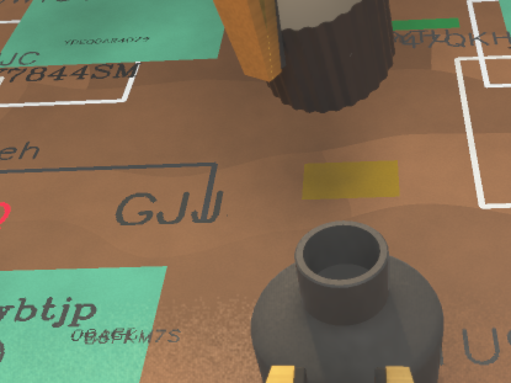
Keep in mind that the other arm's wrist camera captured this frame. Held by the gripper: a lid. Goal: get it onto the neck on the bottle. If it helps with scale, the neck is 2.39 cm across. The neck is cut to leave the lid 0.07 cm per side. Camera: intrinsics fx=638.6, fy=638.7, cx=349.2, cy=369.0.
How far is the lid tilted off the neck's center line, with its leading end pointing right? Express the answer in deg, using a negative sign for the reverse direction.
+8

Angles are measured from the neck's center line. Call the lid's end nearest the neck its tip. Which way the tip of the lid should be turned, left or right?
It should be turned to the left.

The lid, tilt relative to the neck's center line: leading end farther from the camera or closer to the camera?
farther

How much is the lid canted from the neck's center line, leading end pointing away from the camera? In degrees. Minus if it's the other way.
+17

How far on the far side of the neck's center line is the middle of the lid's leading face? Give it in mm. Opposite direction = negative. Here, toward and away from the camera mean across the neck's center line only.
+21.2
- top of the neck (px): (341, 251)
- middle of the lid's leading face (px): (328, 57)
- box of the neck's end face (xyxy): [296, 220, 386, 284]
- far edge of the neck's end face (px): (339, 220)
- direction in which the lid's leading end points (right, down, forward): [0.17, 0.31, 0.93]
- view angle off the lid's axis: 46 degrees
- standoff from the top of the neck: 38.4 mm
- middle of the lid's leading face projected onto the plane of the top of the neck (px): (339, 196)
